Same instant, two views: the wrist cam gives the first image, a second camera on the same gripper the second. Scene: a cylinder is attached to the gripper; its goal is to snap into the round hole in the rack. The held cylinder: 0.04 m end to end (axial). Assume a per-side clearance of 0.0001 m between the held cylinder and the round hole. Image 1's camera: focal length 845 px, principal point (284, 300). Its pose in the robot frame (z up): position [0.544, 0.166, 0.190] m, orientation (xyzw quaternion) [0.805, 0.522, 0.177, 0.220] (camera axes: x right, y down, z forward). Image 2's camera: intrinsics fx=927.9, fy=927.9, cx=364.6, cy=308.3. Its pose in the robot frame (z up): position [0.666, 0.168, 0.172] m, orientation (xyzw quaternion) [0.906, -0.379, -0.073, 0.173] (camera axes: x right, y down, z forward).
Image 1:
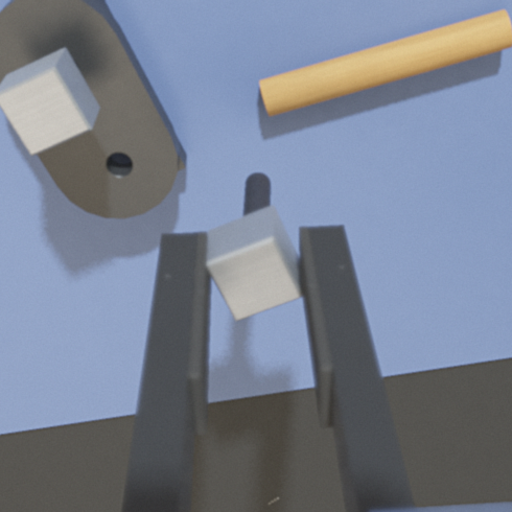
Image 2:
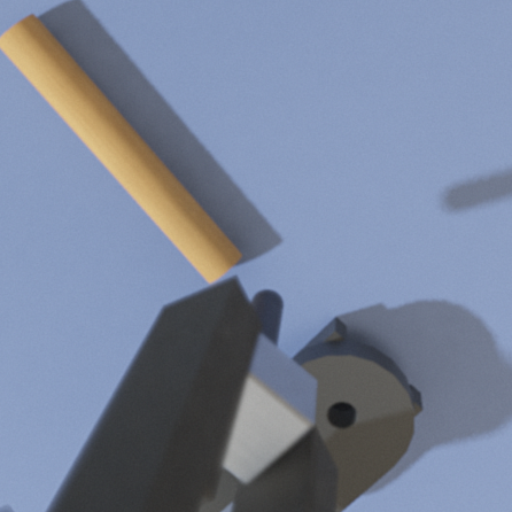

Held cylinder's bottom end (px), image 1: (258, 183)
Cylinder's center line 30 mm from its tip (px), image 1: (255, 253)

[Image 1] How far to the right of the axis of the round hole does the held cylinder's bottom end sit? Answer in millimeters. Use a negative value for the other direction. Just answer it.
30

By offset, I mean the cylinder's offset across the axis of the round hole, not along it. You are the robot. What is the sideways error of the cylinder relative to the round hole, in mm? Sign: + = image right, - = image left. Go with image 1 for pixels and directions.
+30 mm
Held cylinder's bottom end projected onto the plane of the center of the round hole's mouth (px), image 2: (274, 278)

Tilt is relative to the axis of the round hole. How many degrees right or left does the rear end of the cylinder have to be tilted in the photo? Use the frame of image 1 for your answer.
3° right.

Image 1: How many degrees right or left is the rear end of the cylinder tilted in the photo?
3° left.
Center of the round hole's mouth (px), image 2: (342, 415)

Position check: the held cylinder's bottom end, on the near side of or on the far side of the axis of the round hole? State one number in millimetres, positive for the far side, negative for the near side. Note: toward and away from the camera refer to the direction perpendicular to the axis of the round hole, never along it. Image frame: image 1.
-5
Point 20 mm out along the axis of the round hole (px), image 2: (339, 471)
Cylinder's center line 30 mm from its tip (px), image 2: (250, 391)
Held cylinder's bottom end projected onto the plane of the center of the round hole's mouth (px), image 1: (256, 159)
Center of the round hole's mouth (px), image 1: (119, 164)
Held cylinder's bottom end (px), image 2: (267, 303)
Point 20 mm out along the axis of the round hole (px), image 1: (108, 204)
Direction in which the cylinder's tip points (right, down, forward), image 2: [-0.02, -0.41, 0.91]

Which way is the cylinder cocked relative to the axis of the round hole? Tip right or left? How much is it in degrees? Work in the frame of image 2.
Left, 1 degree
